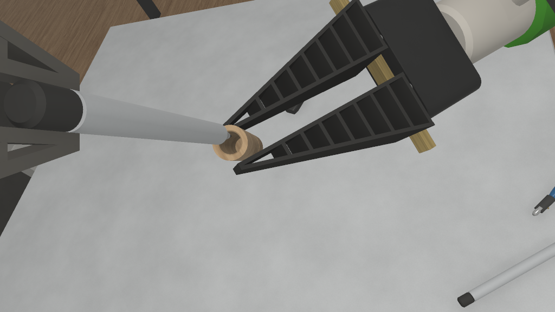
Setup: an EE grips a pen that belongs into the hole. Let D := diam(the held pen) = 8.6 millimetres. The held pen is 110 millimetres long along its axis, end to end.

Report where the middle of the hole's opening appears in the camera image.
x=229, y=142

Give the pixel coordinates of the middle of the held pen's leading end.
x=230, y=136

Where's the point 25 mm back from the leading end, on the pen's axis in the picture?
x=209, y=132

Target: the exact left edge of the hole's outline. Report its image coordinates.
x=218, y=142

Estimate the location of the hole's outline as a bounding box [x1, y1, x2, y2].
[218, 131, 241, 154]

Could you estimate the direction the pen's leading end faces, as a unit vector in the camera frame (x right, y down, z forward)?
[0.20, 0.00, 0.98]

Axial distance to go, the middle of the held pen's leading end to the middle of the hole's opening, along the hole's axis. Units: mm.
Can't tell exactly from nearly end-on: roughly 0 to 13 mm. A side view would settle it.

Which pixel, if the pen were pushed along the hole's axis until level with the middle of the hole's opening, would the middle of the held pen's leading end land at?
x=231, y=136

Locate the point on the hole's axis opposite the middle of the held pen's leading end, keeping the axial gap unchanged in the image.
x=229, y=142

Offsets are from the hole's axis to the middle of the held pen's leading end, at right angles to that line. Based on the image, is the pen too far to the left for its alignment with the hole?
No

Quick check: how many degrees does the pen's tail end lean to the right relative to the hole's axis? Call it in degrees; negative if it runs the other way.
-8

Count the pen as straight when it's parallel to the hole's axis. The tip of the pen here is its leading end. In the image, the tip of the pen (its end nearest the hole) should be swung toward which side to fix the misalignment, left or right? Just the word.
left

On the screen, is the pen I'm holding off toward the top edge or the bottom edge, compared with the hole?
top

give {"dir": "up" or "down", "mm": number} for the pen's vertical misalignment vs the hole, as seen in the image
{"dir": "up", "mm": 3}

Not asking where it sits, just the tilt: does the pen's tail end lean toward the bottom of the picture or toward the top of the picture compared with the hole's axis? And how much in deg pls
1 degree down

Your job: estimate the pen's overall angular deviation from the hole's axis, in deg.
8
